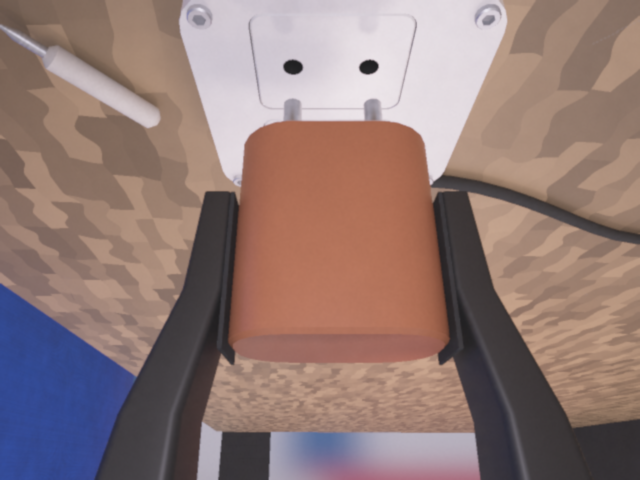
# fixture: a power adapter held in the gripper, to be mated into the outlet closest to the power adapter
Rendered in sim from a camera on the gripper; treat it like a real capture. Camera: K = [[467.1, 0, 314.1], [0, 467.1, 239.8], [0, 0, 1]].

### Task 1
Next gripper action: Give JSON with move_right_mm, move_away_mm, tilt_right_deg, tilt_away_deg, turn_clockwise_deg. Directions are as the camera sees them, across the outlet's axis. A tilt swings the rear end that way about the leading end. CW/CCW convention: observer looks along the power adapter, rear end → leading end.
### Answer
{"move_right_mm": -0.2, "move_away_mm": 0.1, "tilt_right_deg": 0, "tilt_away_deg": 0, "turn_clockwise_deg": 0}
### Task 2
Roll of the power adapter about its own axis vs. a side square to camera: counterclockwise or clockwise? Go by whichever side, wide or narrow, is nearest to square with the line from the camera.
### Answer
clockwise
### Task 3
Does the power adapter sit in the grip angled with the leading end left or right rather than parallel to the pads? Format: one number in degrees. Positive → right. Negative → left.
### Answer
0.0
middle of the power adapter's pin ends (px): [332, 103]
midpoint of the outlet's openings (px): [331, 67]
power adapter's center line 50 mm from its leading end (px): [336, 303]
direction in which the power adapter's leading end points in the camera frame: [0.00, -0.90, 0.44]
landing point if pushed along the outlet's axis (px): [331, 66]
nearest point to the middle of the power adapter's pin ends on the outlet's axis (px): [331, 103]
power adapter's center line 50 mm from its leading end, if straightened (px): [336, 303]
